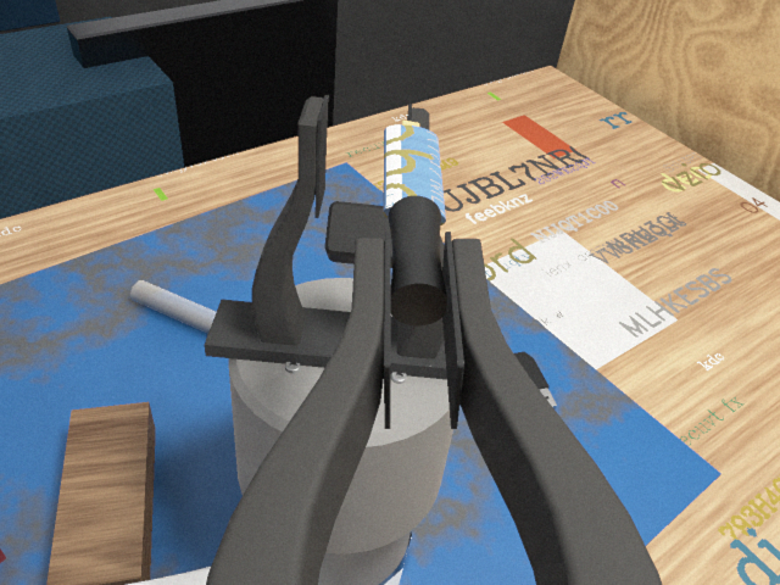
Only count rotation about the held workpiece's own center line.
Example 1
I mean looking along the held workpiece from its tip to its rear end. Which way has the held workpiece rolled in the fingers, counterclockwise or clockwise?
counterclockwise
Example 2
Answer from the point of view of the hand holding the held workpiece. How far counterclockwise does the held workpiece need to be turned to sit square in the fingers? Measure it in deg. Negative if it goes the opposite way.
11
